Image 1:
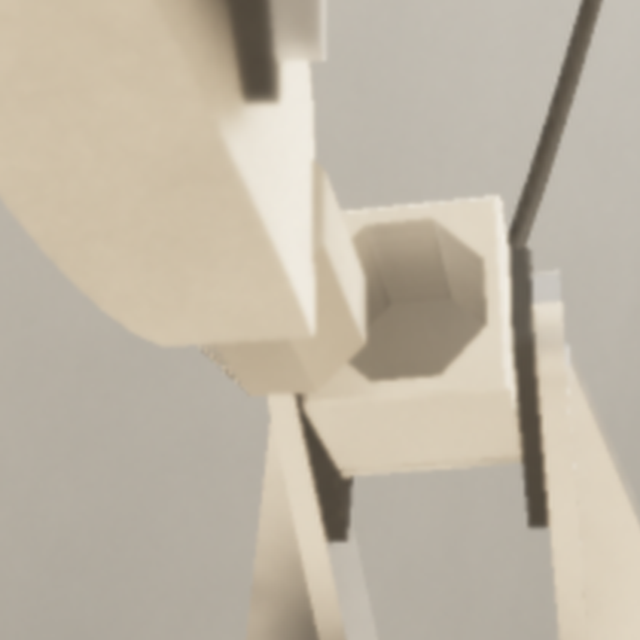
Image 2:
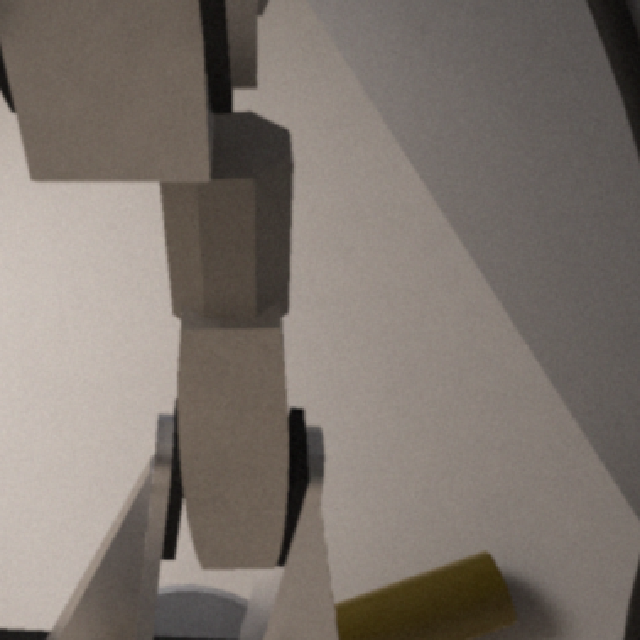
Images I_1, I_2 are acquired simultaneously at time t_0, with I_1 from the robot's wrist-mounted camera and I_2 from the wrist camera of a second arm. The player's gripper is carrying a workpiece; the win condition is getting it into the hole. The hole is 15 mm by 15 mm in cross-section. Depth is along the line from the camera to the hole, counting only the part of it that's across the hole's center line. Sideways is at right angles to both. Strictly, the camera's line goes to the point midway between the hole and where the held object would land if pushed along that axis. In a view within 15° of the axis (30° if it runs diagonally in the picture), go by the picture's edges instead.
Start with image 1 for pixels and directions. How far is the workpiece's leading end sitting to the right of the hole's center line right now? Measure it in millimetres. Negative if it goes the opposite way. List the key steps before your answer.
Tip at [285, 319], hole at [401, 299]
Gap along the axis ≈ 0.1 mm
Pushed straight in, it lands at [285, 320]
Its miss has a component of 115.4 px to the left
Scale that way ≈ 11.28 px/mm
Offset = 115.4 / 11.28 = 10.2 mm
Answer: -10.2
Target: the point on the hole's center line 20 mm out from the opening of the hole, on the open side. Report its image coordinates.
[369, 198]
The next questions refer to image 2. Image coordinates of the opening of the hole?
[130, 137]
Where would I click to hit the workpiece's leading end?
[225, 143]
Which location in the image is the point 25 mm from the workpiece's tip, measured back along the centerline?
[231, 317]
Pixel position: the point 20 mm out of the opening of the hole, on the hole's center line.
[147, 281]
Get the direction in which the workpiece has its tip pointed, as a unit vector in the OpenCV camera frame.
[0.00, -0.68, -0.74]
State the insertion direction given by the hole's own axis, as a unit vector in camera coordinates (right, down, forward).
[0.00, -0.68, -0.74]
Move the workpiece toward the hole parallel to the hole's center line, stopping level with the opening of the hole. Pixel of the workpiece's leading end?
[225, 142]
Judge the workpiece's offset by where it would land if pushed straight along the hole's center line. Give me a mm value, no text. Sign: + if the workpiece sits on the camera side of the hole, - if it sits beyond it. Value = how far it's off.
2.1
